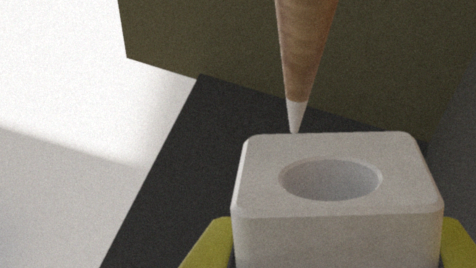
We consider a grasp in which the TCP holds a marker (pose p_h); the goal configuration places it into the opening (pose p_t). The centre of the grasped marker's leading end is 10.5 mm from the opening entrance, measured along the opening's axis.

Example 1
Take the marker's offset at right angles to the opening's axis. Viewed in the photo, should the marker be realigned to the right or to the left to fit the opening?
Right
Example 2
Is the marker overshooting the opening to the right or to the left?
left
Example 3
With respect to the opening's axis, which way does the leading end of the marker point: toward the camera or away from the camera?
away
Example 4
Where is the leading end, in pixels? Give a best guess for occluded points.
(294, 131)
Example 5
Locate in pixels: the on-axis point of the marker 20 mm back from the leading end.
(302, 40)
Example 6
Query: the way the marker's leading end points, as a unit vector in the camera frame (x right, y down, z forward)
[-0.12, 0.79, 0.60]
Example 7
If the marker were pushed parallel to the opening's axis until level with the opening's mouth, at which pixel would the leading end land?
(295, 176)
